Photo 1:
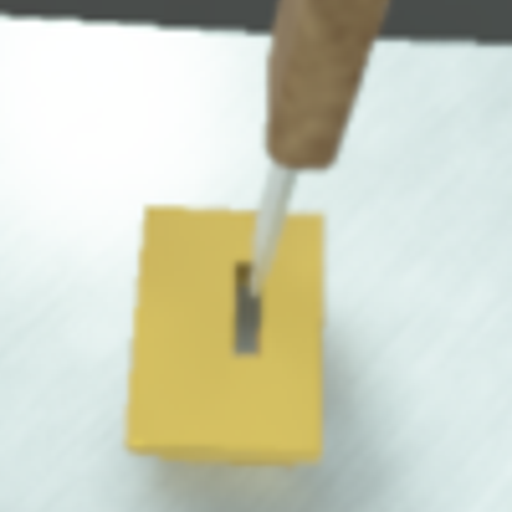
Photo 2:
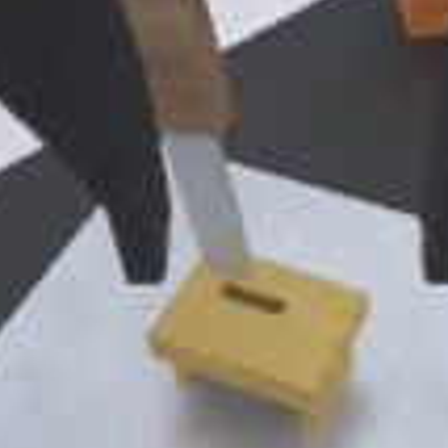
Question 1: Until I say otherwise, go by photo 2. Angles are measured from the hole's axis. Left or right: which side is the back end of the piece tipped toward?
Left
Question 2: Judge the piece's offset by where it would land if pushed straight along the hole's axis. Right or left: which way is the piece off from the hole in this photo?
It's off to the left.
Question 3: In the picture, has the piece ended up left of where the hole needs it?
Yes
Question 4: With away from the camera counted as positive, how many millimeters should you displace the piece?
-3.4 mm
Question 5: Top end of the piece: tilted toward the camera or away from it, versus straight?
Away
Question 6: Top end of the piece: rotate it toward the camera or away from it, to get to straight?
Toward
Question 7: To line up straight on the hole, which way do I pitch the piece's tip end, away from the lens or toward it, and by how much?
Away from the lens, 15°
